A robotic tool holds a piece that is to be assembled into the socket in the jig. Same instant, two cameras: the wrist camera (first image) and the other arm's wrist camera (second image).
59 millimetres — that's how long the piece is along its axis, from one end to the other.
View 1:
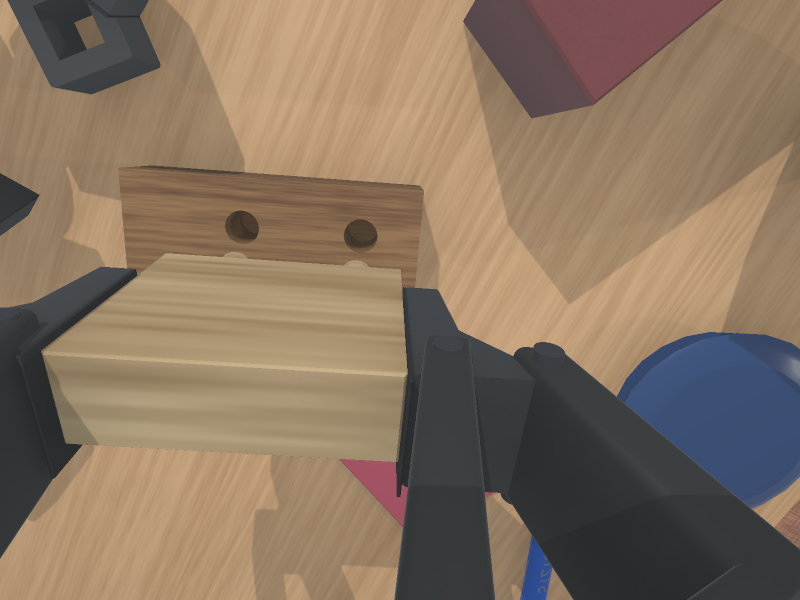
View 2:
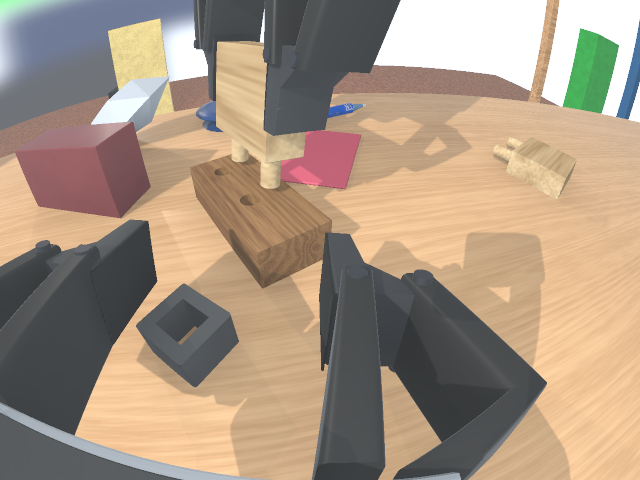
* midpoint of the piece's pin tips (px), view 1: (296, 270)
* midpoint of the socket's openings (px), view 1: (301, 231)
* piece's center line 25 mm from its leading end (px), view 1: (276, 312)
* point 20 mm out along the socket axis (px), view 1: (285, 246)
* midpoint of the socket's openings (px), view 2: (235, 184)
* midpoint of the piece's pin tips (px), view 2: (253, 171)
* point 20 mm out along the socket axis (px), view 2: (229, 145)
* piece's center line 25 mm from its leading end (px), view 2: (255, 120)
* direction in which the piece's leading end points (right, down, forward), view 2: [-0.10, 0.81, 0.57]
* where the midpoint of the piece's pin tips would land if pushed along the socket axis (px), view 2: (254, 178)
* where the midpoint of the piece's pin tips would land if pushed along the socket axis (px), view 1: (299, 267)
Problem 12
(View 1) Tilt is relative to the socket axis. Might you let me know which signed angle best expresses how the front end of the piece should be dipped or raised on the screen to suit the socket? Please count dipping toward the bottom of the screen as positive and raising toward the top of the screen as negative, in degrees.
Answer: +7°
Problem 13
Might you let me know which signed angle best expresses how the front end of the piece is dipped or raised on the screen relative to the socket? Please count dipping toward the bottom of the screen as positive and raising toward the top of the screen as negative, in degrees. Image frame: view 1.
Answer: -7°
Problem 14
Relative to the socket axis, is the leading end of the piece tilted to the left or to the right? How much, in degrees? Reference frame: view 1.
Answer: 0 deg
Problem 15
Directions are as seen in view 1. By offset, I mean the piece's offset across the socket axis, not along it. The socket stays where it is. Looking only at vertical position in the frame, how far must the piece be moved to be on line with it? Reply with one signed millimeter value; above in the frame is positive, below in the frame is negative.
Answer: +9.8 mm
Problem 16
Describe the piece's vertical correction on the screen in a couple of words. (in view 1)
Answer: Move it up
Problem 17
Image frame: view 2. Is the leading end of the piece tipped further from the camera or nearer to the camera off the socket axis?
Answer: nearer
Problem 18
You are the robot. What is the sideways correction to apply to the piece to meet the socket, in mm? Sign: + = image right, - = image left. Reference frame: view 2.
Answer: -9.3 mm
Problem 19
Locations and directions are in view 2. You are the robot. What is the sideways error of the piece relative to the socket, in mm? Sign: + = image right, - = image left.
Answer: +9.3 mm
